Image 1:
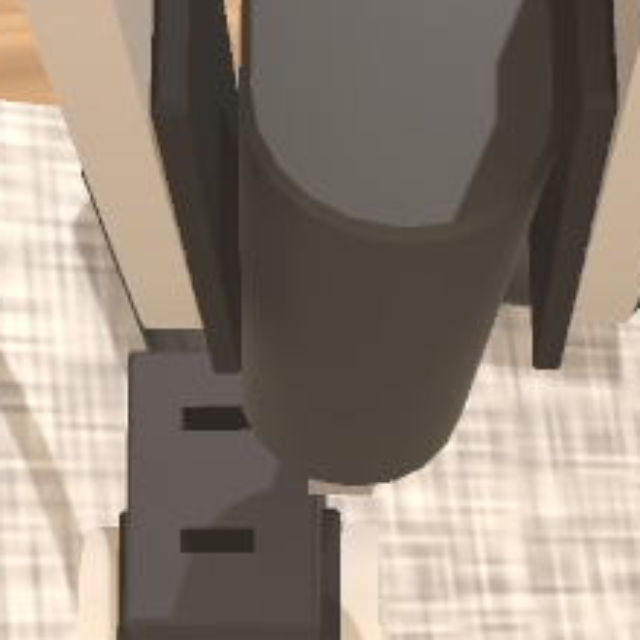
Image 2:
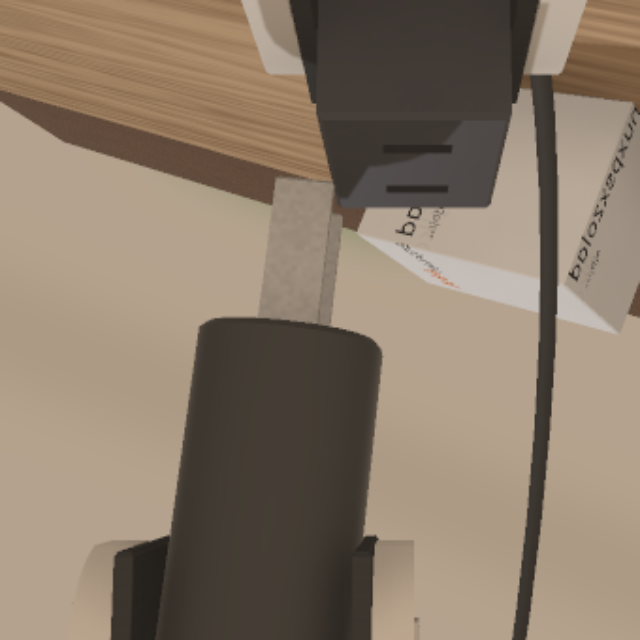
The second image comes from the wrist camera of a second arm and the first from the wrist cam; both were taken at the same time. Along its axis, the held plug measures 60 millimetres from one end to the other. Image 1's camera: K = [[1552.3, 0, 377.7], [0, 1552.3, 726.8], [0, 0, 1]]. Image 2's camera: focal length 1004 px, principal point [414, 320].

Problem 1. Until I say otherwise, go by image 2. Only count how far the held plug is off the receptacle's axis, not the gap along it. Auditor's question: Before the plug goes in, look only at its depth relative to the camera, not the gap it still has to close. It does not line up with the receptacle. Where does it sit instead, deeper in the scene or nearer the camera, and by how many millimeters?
Deeper in the scene, 5.2 mm
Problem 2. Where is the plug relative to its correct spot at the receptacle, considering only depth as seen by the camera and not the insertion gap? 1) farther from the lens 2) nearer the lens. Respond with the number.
1
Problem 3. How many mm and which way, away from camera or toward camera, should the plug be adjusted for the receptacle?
5.2 mm toward the camera.
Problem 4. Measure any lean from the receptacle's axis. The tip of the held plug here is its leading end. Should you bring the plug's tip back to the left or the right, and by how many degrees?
The left, 6°
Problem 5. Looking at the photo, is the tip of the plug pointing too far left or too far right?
It's pointing too far right.
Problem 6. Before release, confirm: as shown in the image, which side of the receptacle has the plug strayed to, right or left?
Left
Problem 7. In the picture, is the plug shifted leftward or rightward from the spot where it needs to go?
It's shifted leftward.
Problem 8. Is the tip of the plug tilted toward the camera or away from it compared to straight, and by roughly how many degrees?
Toward the camera, 2°
